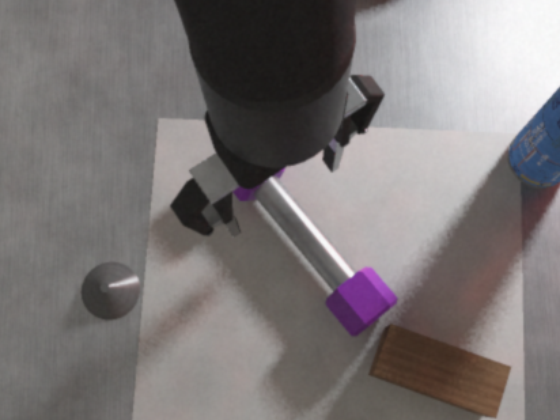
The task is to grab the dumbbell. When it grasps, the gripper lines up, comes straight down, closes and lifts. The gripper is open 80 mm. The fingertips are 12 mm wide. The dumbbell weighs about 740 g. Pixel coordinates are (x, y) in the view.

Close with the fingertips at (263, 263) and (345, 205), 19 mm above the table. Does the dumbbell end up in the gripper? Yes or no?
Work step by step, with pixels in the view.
Way in: clear.
The fingers overlap it by 14 mm from their tips.
Width at the pads: 24 mm
Once gripped, the pads press on it head-on.
Weight: about 740 g
Center of mass: (305, 233), 1 mm horizontally from the middle of where it's gripped
The pads can hold that.
Answer: Yes
